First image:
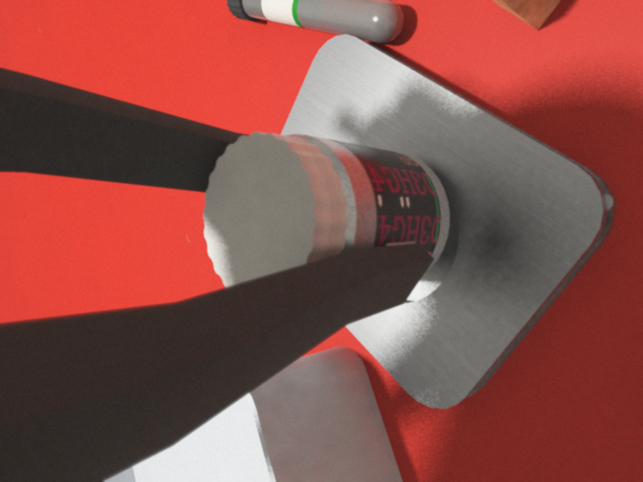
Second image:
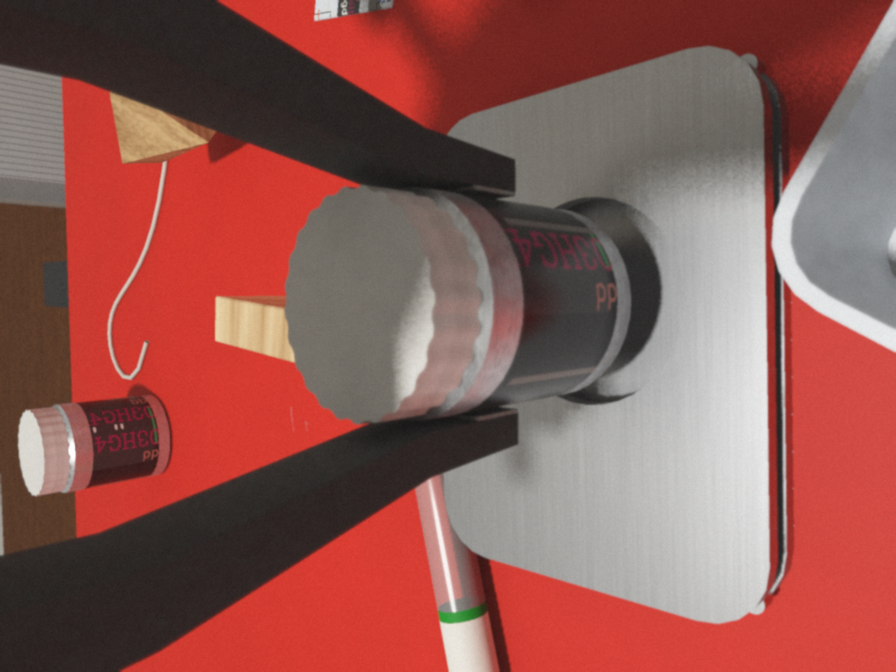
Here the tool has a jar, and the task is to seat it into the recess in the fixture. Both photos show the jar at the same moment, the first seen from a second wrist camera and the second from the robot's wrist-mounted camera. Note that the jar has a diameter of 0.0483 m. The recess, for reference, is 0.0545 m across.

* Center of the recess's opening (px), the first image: [392, 233]
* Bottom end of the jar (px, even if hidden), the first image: [392, 219]
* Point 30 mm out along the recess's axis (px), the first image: [343, 234]
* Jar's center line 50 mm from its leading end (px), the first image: [296, 218]
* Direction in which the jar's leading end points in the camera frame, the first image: [0.67, -0.03, 0.74]
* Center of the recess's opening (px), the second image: [584, 301]
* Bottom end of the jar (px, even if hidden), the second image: [551, 302]
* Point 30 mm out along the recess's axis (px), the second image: [513, 303]
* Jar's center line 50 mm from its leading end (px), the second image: [412, 305]
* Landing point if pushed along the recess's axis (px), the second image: [564, 302]
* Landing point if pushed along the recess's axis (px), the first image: [400, 219]

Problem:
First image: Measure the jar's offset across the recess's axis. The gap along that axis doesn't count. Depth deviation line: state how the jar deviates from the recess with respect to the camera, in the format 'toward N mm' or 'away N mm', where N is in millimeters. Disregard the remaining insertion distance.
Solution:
toward 3.7 mm

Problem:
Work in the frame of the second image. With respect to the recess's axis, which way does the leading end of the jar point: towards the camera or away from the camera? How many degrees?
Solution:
0°
